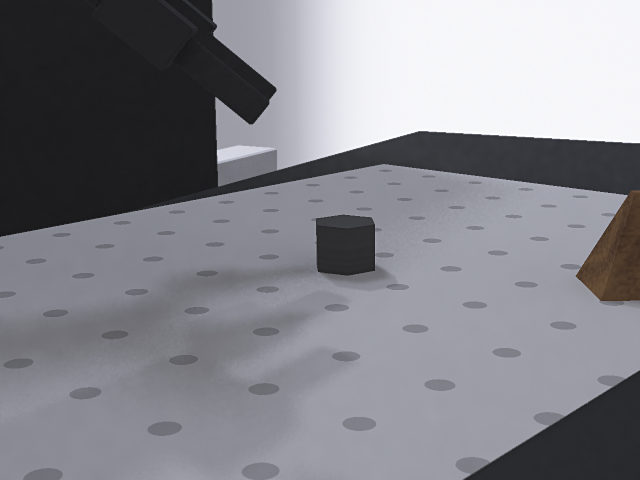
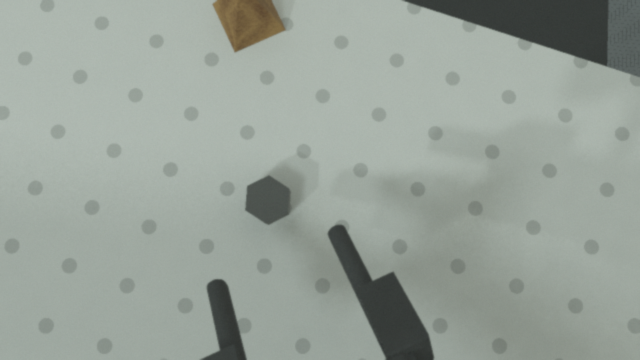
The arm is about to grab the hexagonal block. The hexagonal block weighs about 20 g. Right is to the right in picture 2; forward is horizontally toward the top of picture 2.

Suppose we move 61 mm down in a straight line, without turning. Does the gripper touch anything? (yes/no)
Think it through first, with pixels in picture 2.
Path of the gripper's tip: (277, 258) to (283, 256)
Height above the table: 89 mm to 28 mm
Nothing is in the way.
Answer: no
